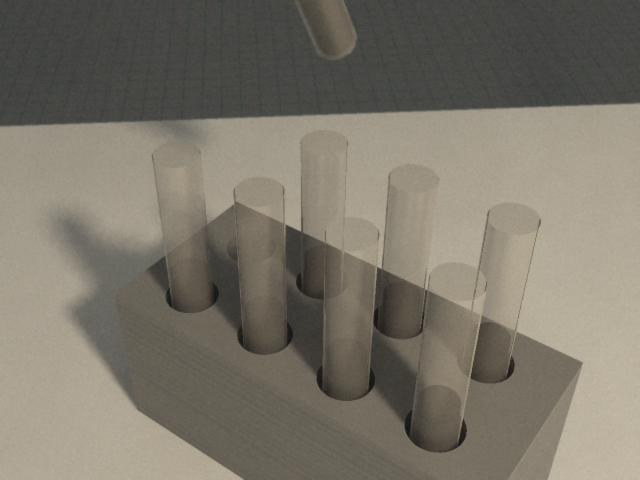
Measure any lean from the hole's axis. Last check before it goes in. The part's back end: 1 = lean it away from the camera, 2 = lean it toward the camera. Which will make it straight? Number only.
1
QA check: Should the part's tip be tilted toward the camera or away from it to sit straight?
The tip should be tilted 17.1° toward the camera.
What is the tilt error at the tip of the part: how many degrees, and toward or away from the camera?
17.1° away from the camera
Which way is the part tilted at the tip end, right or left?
Right
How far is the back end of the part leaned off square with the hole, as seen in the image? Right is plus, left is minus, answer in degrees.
-18.9°
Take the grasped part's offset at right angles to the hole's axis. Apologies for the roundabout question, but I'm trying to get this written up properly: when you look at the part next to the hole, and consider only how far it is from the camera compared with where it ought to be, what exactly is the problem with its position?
It's too far from the camera
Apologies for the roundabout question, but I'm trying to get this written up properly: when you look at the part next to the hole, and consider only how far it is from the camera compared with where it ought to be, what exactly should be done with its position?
Move it closer to the camera
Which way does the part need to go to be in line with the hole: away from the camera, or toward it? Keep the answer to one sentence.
It needs to go toward the camera.
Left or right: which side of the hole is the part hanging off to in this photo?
right
